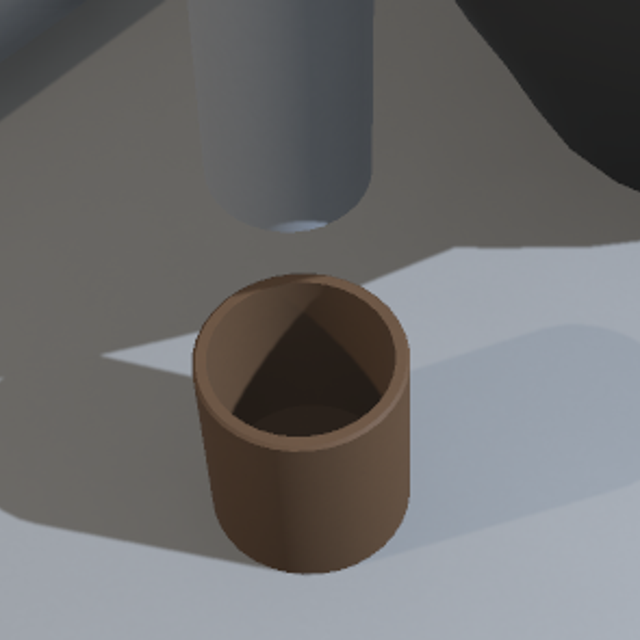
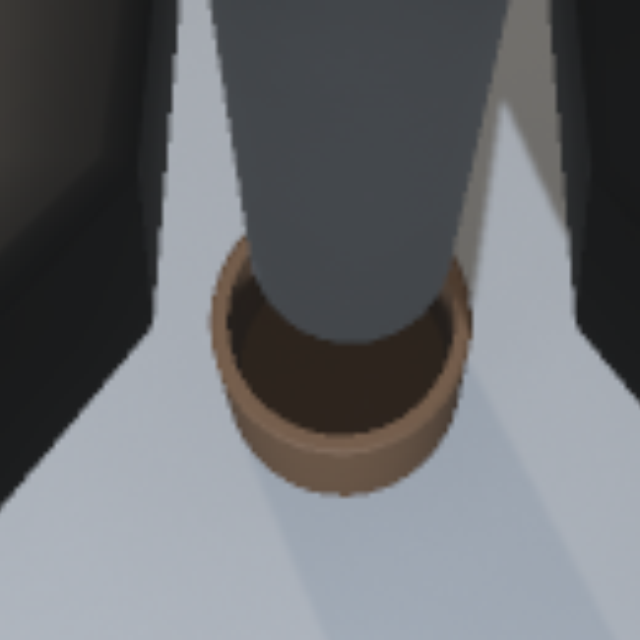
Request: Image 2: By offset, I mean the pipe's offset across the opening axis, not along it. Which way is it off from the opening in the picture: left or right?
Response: Right
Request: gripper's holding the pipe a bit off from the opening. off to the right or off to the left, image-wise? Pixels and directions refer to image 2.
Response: to the right
